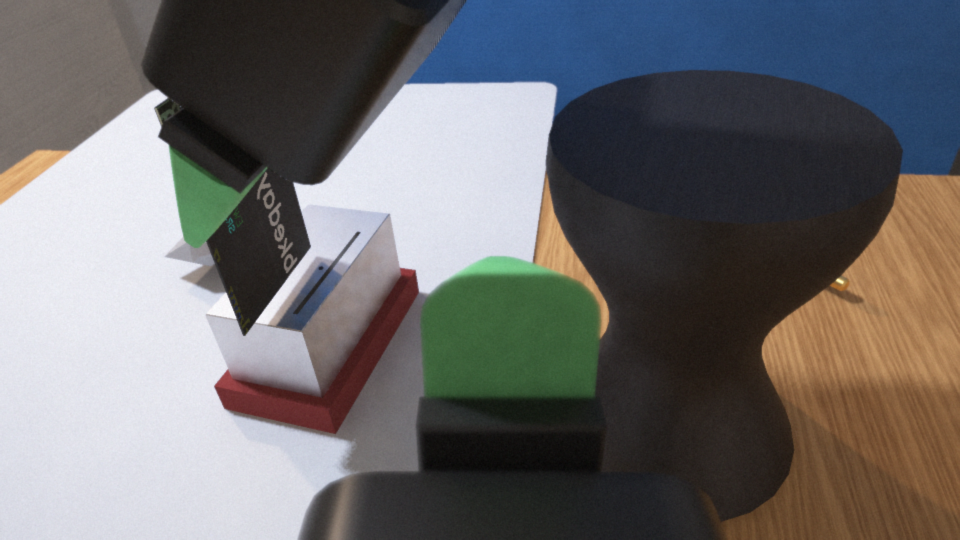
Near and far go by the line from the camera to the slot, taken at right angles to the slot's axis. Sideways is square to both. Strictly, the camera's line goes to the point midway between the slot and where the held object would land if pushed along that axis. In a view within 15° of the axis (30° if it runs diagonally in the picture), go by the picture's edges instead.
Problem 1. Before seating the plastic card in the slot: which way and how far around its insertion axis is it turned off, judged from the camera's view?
counterclockwise 4°
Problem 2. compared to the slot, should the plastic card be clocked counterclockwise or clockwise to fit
clockwise
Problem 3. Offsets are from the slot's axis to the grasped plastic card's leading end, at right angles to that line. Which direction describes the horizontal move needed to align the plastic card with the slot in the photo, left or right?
Right
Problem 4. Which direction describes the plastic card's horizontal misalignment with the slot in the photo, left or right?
Left
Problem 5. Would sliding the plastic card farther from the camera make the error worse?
No
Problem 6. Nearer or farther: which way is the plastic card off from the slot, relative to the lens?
Nearer
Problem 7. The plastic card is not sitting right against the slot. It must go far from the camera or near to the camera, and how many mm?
Far from the camera, by 8.8 mm.
